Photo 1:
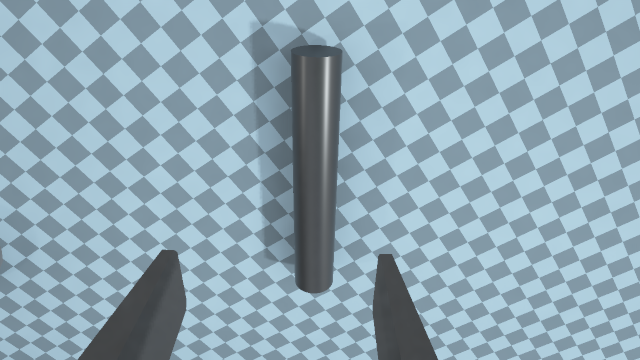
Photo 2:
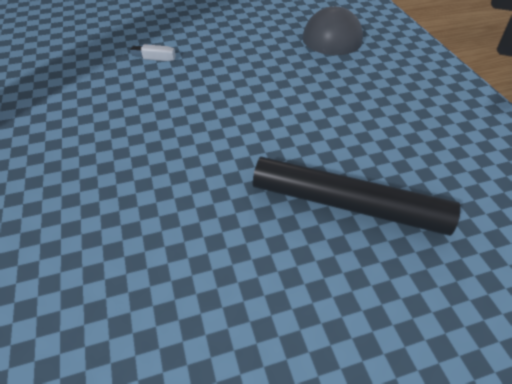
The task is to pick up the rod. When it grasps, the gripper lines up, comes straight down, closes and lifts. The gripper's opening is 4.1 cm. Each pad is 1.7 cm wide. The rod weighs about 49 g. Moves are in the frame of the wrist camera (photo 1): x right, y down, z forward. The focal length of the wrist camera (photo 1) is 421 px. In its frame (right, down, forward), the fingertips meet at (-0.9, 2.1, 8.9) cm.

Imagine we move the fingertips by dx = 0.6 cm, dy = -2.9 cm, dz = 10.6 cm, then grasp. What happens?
The fingers miss it, and close on air.

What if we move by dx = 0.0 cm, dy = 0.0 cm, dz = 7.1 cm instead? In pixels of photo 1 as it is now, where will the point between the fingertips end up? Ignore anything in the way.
(297, 235)

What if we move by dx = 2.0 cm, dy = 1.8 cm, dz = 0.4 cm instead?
(370, 355)

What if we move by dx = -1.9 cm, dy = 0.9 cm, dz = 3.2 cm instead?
(224, 284)
